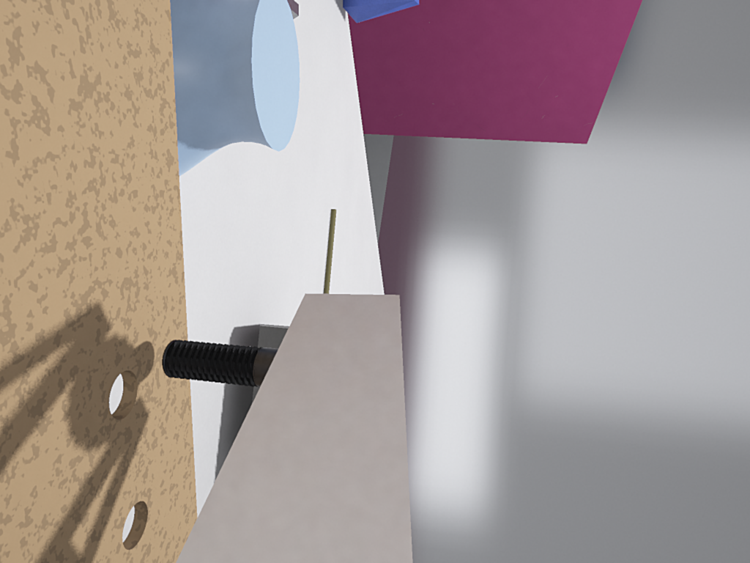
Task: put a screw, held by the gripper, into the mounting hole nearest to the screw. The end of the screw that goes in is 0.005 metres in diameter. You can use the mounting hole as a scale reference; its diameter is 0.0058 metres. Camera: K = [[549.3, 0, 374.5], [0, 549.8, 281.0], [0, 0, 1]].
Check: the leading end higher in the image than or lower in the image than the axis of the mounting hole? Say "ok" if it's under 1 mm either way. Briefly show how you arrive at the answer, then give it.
Leading end at x=172, y=358, mounting hole at x=124, y=394
Gap along the axis ≈ 3.3 mm
Pushed straight in, it lands at x=148, y=355
Its miss has a component of 41.4 px toward the top of the picture
Scale that way ≈ 8.3 px/mm
Offset = 41.4 / 8.3 = 5.0 mm
Answer: Higher
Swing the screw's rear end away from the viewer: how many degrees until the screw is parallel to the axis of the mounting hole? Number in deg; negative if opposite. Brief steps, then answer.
If it were straight, the screw would be seen about 64° from end-on
It's seen about 58° from end-on
Its rear end leans 64 - 58 = 6° toward the viewer, so its leading end points away from the viewer
Answer: 6
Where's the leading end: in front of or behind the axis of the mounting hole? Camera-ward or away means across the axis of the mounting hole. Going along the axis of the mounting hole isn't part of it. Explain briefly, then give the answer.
Leading end at x=172, y=358, mounting hole at x=124, y=394
Gap along the axis ≈ 3.3 mm
Pushed straight in, it lands at x=148, y=355
Its miss has a component of 16.4 px away from the viewer
Scale that way ≈ 4.27 px/mm
Offset = 16.4 / 4.27 = 3.8 mm
Answer: Behind
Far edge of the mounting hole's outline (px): x=136, y=395
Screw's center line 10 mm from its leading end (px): x=244, y=365
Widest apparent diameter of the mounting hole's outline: 50 px
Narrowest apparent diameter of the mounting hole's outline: 26 px
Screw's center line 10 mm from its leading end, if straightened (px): x=248, y=365
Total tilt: 6 deg
